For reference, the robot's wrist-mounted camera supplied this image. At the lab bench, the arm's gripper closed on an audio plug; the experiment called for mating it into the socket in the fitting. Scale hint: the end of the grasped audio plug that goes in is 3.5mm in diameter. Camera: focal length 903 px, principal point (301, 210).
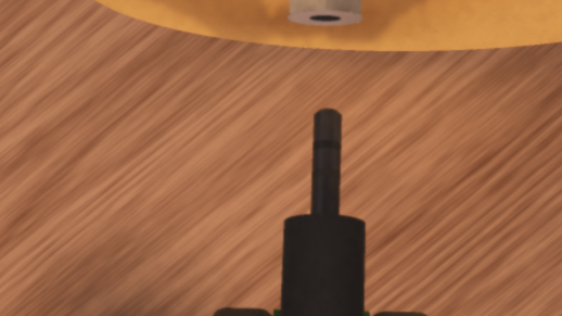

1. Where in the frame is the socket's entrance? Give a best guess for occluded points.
(325, 17)
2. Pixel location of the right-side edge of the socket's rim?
(341, 18)
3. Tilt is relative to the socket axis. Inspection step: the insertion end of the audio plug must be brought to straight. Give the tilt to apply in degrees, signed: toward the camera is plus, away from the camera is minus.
14°
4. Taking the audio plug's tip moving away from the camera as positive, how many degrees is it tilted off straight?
14°
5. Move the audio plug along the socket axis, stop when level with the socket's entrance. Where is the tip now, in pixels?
(329, 17)
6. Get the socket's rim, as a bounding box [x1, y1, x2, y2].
[309, 14, 340, 21]
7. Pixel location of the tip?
(327, 111)
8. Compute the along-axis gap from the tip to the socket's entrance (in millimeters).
11.5 mm
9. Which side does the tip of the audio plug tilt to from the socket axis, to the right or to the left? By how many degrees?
0°
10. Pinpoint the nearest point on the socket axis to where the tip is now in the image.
(323, 111)
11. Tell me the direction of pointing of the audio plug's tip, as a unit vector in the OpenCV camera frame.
[0.03, -0.97, 0.23]
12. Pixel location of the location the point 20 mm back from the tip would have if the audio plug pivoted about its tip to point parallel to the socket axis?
(324, 274)
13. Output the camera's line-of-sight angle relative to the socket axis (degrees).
79°
